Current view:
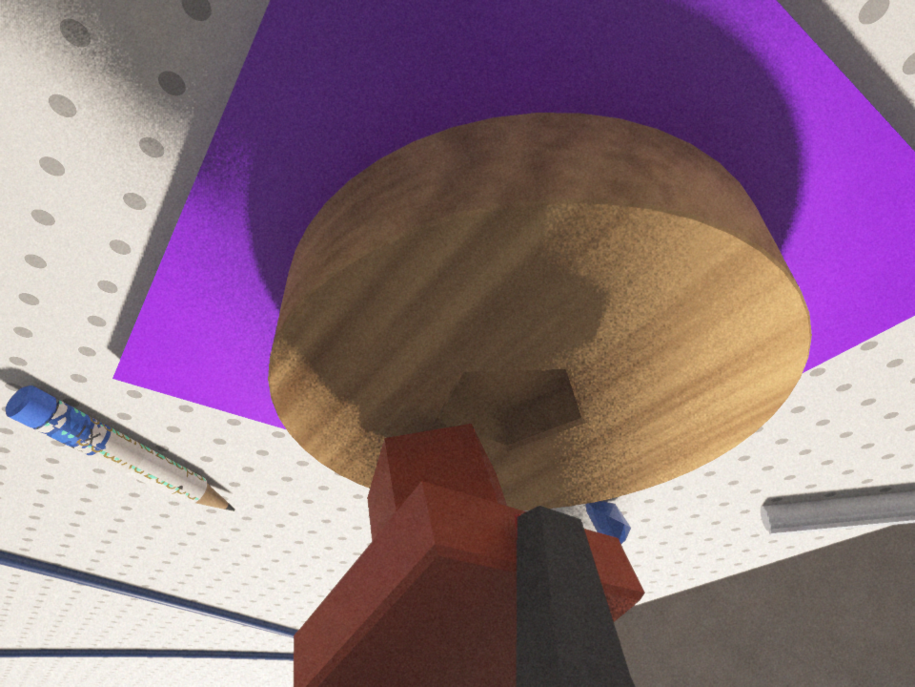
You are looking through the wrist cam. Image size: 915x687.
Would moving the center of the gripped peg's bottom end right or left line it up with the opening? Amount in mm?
18 mm right
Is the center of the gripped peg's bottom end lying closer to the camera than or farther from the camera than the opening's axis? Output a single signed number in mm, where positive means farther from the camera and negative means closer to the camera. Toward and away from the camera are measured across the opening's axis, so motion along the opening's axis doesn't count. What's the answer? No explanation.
12
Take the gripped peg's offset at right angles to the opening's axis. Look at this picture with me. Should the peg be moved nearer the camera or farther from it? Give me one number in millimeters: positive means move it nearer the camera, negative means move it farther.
+12 mm
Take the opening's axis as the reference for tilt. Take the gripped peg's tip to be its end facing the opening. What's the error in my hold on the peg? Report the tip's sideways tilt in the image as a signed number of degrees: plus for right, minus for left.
-11.3°
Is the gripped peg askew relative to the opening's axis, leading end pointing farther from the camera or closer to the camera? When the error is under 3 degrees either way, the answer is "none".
Farther
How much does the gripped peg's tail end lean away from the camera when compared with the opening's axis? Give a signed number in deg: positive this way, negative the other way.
-14.3
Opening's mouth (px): [511, 410]
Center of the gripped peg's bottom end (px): [430, 467]
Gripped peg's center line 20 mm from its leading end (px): [448, 543]
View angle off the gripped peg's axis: 48.9 degrees
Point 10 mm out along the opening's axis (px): [515, 452]
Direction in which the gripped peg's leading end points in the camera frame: [-0.20, -0.58, 0.79]
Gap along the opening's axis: 7 mm
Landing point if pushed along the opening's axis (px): [430, 441]
